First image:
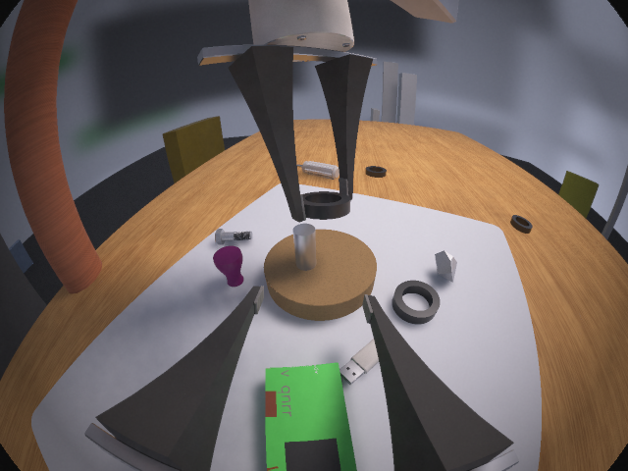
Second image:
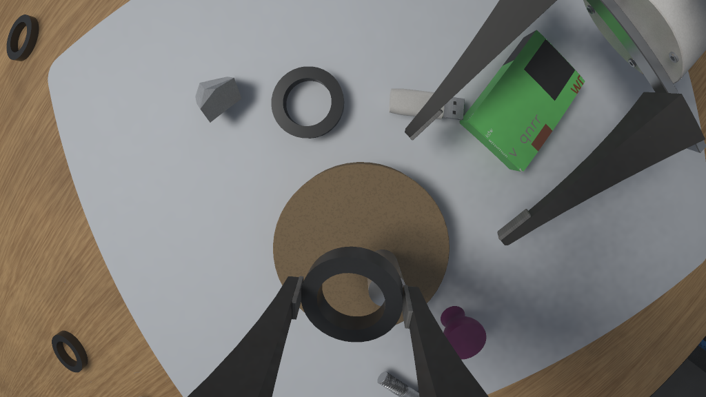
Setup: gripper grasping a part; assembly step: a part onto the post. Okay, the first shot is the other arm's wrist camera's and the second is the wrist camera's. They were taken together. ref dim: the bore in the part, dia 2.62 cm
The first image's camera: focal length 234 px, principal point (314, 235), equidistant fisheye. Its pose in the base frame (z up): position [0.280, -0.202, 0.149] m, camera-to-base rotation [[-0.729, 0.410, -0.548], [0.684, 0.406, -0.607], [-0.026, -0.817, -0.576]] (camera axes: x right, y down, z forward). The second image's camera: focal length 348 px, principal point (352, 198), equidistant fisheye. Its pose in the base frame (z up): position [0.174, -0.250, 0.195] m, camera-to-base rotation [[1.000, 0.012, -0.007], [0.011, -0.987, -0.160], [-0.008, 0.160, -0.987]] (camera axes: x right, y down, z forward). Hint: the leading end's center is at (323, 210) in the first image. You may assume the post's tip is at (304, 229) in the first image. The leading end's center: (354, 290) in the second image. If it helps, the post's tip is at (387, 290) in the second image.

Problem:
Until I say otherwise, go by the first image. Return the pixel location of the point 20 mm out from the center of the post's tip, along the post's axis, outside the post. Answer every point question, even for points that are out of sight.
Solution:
(302, 205)

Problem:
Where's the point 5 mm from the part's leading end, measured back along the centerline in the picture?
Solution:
(323, 203)

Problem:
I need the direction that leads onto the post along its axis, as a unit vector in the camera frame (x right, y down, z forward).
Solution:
[0.03, 0.82, 0.58]

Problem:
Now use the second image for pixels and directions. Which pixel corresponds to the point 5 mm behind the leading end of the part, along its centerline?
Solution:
(352, 296)

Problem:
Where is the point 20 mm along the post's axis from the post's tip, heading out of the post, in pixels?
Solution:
(391, 311)

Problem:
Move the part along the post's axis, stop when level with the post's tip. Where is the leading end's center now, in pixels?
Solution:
(354, 278)

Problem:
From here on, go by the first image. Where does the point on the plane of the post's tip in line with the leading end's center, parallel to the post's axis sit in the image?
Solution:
(323, 224)

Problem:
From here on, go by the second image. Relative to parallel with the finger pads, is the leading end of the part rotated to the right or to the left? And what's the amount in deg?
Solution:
right, 7°

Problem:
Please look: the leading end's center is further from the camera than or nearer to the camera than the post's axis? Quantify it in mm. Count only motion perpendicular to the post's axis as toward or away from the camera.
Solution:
nearer, 7 mm

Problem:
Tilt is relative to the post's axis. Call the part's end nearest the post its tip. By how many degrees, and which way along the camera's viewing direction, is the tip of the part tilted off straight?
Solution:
7° toward the camera

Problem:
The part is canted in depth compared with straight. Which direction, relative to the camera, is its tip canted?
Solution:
Toward the camera

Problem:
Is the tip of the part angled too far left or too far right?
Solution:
Too far right

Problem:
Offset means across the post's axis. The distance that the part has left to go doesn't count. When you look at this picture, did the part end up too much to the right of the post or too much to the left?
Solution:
left

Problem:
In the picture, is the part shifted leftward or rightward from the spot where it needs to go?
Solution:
It's shifted leftward.
